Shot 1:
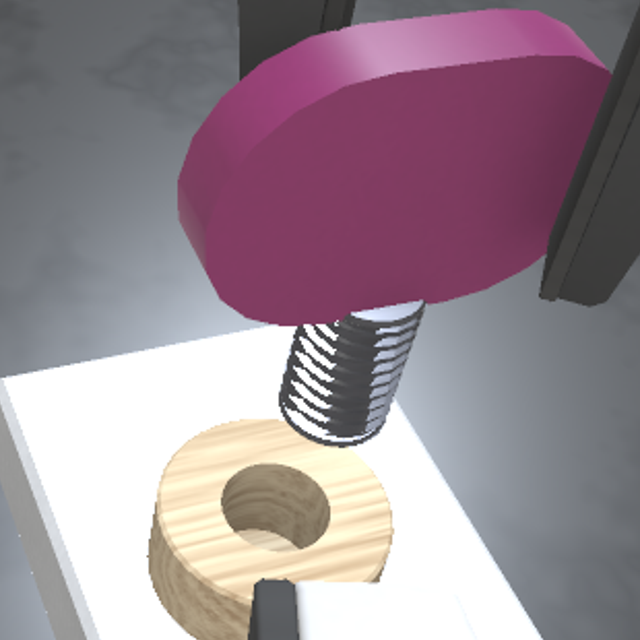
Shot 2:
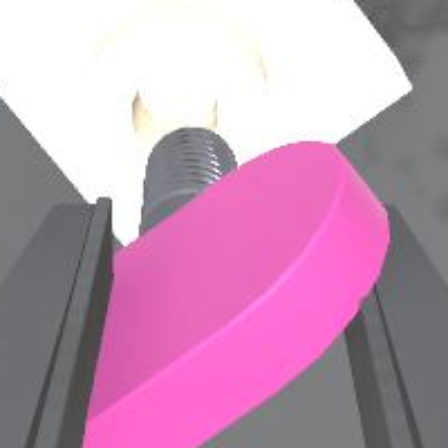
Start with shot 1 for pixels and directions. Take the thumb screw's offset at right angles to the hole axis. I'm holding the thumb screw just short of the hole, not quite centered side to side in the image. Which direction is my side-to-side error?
Rightward.
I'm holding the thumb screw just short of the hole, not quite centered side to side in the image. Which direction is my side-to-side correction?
Leftward.
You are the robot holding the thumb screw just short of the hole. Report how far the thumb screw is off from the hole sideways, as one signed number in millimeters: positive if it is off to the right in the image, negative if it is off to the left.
+3 mm
